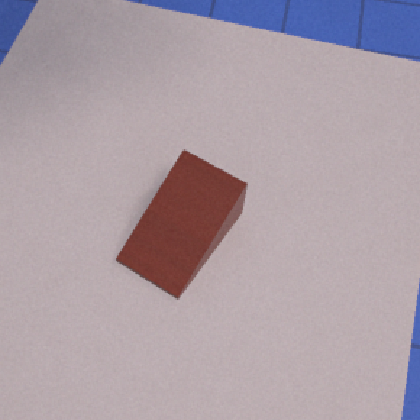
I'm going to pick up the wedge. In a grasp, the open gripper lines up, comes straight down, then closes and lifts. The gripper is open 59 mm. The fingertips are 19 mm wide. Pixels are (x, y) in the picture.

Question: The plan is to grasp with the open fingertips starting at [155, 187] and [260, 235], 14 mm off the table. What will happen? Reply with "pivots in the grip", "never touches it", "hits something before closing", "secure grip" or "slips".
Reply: secure grip
